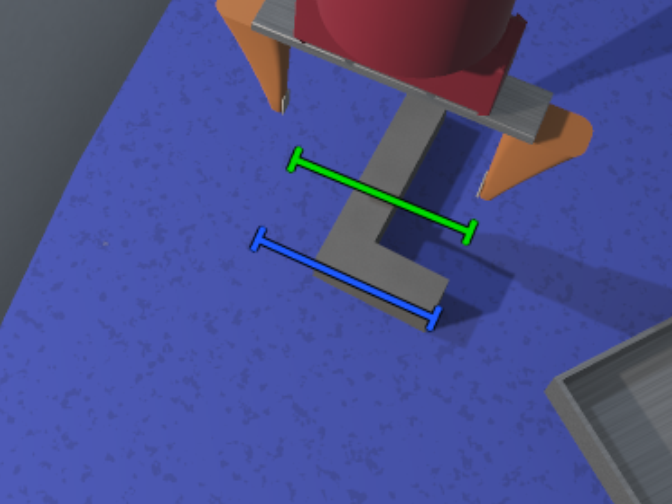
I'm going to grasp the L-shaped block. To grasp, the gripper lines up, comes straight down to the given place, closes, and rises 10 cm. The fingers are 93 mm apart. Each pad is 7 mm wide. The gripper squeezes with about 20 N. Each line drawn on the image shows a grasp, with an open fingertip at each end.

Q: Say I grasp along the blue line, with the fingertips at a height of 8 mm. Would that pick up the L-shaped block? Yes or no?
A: No
